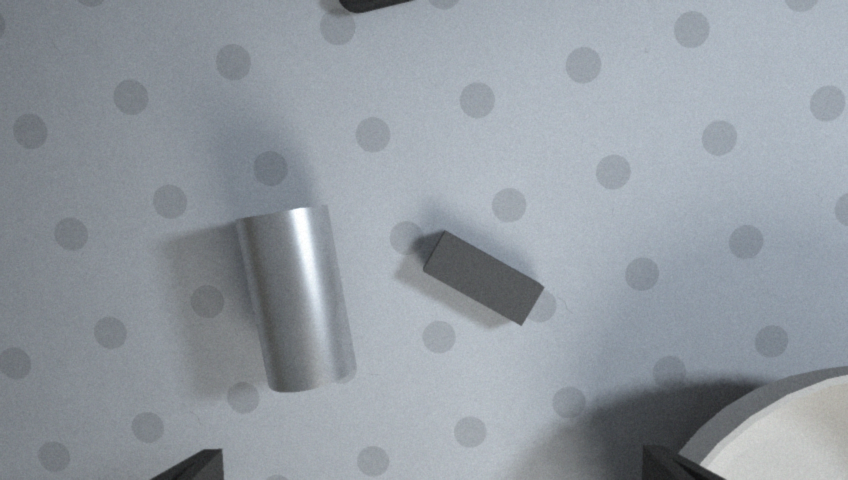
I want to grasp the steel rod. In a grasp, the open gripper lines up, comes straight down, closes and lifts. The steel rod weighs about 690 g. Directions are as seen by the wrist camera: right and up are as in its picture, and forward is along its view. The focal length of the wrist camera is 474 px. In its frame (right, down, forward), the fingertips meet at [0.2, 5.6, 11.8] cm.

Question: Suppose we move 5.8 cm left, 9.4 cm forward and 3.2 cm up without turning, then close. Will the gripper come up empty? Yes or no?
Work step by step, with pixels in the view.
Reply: Open fingertips: [182, 294] and [415, 291]
Their height above the table: 1.9 cm
Way in: clear.
The fingers overlap it by 2.1 cm from their tips.
Width at the pads: 4.0 cm
Once gripped, the pads press on it about 10° from head-on.
Weight: about 690 g
Center of mass: [298, 293], 0.0 cm horizontally from the middle of where it's gripped
The pads can hold that.
Answer: No

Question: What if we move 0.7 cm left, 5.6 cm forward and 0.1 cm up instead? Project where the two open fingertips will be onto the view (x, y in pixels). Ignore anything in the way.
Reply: [269, 391] and [552, 389]

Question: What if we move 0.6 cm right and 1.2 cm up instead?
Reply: [247, 416] and [666, 412]

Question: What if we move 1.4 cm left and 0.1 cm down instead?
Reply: [168, 468] and [586, 465]
